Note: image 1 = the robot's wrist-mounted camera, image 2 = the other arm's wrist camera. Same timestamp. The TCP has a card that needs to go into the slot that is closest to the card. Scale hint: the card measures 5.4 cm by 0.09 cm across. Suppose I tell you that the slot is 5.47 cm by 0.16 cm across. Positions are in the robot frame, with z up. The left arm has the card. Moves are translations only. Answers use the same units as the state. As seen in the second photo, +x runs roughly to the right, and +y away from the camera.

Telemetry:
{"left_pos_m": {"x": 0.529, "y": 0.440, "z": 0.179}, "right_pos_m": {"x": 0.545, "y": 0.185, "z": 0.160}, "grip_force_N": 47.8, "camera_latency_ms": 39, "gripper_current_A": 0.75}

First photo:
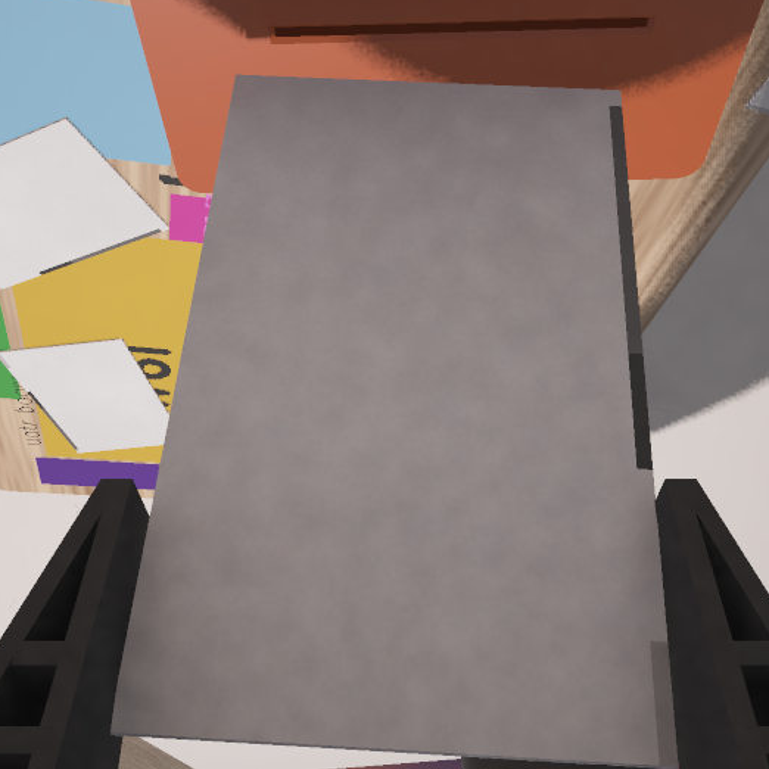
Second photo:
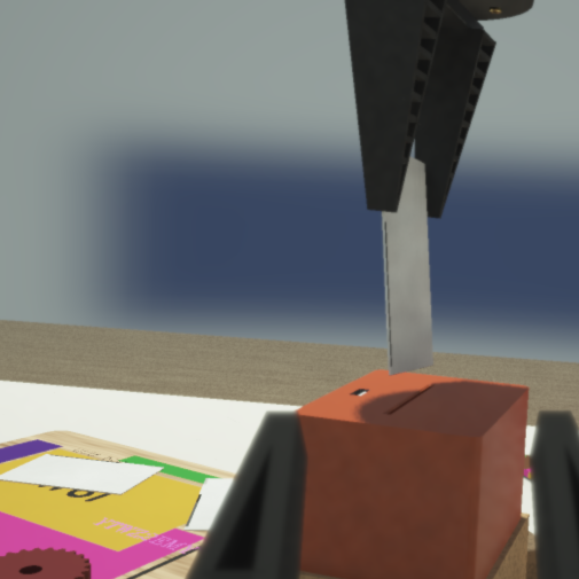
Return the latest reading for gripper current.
0.75 A

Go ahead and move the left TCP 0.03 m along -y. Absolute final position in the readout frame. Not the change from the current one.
{"x": 0.529, "y": 0.410, "z": 0.179}
